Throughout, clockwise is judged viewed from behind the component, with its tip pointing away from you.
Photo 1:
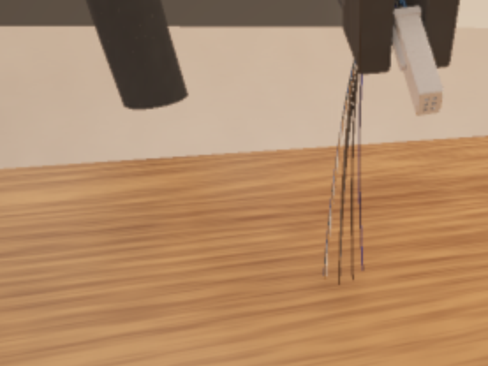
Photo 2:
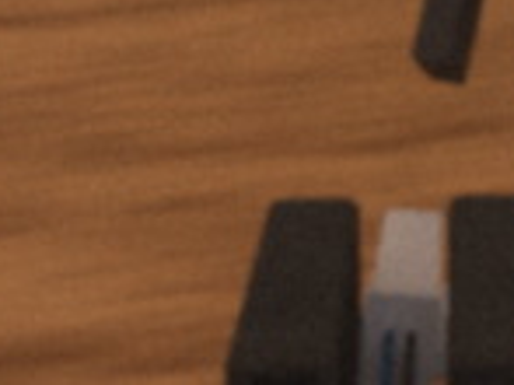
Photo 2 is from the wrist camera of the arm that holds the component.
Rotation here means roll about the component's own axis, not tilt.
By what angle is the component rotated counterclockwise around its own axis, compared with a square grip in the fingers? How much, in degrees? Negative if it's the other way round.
-5
